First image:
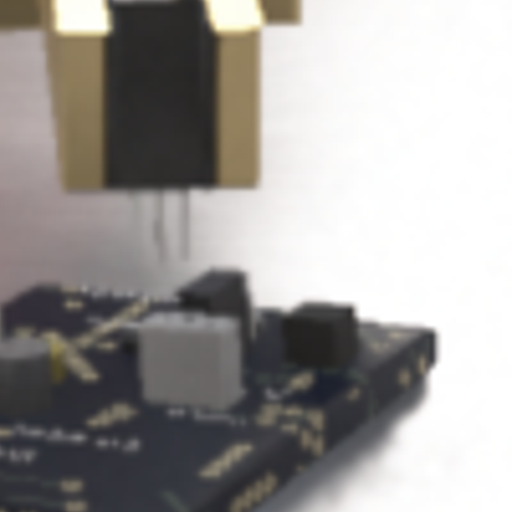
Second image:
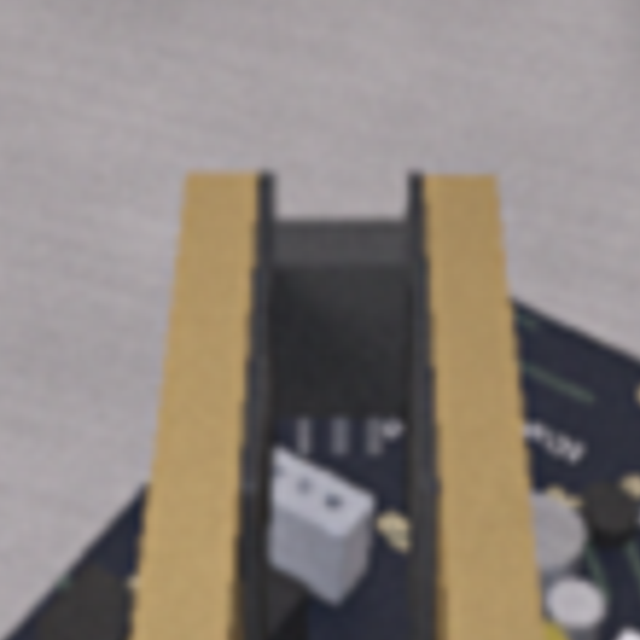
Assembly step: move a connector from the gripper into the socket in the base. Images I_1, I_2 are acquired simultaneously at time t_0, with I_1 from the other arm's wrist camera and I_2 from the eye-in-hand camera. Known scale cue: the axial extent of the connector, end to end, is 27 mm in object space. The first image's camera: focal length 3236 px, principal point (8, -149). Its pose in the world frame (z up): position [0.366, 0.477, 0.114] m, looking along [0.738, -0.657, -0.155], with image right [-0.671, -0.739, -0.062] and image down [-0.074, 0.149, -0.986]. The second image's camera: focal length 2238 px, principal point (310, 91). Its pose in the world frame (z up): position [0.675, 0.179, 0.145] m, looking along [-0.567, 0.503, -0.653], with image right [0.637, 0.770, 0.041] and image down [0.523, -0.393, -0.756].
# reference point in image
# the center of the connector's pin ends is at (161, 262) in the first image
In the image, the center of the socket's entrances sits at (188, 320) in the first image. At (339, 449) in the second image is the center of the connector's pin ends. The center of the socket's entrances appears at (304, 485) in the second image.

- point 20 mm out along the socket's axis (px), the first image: (178, 131)
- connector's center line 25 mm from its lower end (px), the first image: (155, 19)
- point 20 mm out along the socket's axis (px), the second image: (316, 299)
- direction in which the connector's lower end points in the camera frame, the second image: [0.01, 0.61, 0.79]
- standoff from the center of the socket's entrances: 5.9 mm
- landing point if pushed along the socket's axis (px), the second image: (335, 501)
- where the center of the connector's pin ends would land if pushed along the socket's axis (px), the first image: (165, 317)
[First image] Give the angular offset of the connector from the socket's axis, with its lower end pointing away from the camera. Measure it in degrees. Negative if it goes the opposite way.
-11.7
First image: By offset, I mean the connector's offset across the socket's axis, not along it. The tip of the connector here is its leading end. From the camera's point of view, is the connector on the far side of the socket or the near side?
The far side
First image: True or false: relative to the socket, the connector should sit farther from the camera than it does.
False
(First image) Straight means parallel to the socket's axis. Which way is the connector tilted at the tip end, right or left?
Left
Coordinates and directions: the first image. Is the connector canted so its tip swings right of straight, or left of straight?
Left
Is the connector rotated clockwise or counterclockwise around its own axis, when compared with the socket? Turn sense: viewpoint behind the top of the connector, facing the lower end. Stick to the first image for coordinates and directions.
counterclockwise
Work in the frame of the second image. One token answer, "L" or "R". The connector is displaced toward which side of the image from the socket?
R
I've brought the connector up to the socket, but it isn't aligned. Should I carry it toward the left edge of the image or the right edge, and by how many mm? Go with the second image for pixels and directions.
The left edge, 2.4 mm
